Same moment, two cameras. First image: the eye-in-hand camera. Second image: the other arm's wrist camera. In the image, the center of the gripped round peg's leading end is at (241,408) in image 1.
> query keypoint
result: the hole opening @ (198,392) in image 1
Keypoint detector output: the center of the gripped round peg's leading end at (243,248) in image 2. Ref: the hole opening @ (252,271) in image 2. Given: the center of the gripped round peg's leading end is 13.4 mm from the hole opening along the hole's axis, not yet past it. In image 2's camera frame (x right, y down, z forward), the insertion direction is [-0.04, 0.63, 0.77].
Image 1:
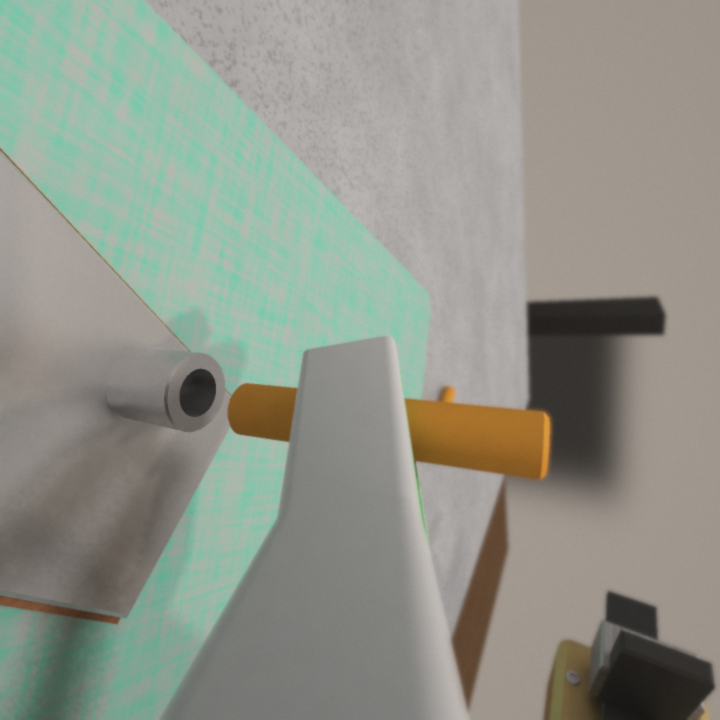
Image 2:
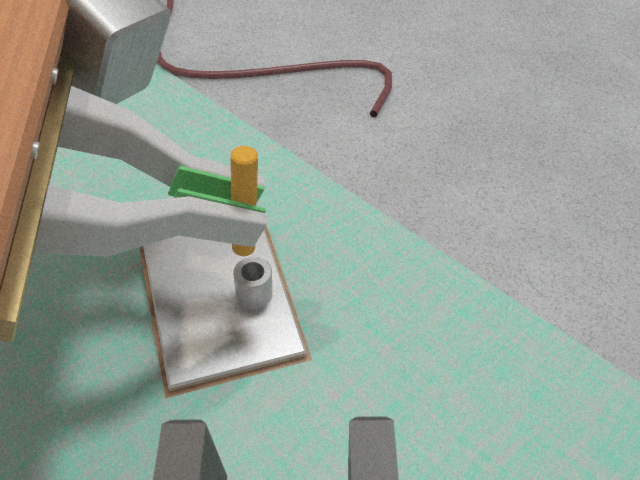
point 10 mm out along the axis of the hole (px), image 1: (239,400)
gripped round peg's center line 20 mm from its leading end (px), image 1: (344,421)
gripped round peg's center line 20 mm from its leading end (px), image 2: (243,213)
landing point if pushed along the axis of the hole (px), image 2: (245,268)
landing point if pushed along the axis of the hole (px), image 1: (185,397)

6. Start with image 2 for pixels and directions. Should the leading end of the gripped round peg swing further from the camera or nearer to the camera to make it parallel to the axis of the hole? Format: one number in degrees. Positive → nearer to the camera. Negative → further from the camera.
0

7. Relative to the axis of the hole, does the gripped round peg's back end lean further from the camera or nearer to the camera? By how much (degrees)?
0 degrees

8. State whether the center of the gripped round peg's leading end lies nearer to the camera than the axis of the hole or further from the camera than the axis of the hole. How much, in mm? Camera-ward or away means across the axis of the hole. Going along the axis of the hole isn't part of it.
1.7 mm further

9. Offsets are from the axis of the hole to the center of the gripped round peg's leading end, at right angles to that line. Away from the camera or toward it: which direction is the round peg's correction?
Toward the camera.

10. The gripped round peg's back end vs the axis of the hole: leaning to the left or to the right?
right

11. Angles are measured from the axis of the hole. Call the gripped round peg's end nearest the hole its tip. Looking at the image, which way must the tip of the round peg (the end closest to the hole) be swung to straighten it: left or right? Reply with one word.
right
